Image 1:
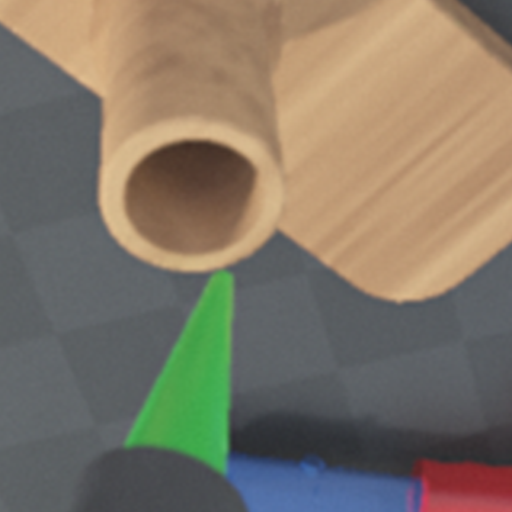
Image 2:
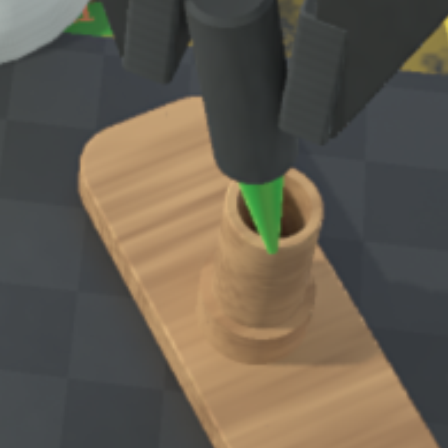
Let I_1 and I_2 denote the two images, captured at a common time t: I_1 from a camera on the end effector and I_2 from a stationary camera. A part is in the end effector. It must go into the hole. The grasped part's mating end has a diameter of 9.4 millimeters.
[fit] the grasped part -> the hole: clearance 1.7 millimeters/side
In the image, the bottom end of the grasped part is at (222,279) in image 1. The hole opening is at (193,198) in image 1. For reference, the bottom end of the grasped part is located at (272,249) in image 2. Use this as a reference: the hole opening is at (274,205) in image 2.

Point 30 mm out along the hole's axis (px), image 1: (205,439)
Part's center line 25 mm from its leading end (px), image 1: (170,475)
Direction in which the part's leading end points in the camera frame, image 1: [0.21, -0.49, 0.84]
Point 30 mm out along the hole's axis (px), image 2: (293,112)
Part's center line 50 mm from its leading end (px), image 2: (242,68)
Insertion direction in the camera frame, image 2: [0.00, 0.63, 0.78]
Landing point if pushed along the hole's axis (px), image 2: (272,252)
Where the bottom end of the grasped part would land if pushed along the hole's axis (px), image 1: (222,273)
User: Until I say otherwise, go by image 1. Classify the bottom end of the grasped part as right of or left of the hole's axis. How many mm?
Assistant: Right, 2.1 mm
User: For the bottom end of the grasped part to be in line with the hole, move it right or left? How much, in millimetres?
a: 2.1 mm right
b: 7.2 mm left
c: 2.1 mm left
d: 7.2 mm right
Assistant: c
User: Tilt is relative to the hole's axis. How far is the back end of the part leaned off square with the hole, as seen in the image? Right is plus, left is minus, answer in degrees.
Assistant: -12°
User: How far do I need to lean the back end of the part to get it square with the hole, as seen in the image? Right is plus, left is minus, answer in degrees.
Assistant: 12°
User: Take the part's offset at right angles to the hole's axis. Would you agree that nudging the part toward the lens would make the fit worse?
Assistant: No
